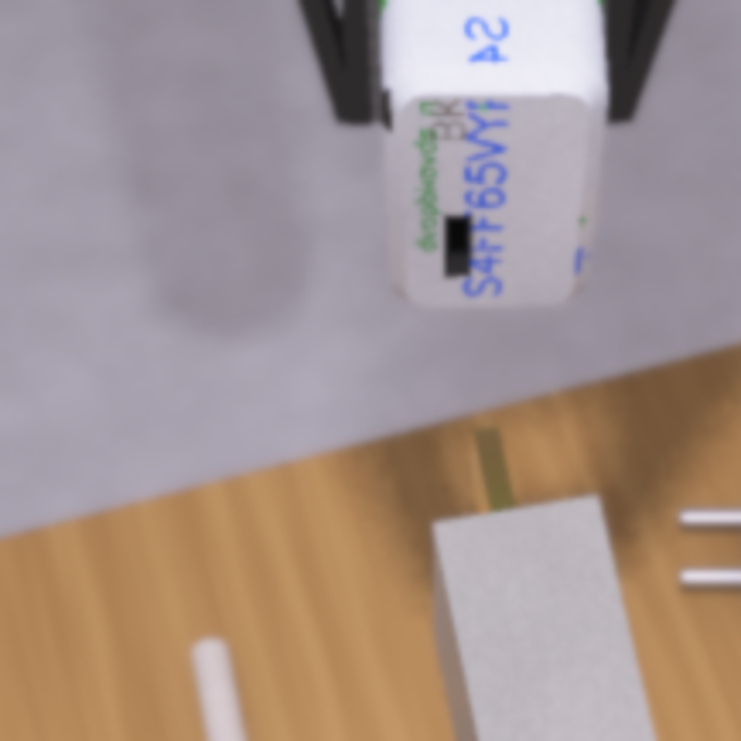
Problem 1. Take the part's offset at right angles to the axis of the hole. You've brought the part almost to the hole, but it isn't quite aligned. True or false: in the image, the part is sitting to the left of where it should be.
False

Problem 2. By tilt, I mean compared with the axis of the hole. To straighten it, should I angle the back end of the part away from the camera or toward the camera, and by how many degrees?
Toward the camera, 7 degrees

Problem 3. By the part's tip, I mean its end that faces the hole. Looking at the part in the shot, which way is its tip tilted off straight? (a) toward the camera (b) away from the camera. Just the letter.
a

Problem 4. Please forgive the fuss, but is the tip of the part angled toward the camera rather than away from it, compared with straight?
Yes

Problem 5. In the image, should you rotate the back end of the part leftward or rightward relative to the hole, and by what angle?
Leftward, 9°

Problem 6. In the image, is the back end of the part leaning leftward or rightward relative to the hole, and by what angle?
Rightward, 9°
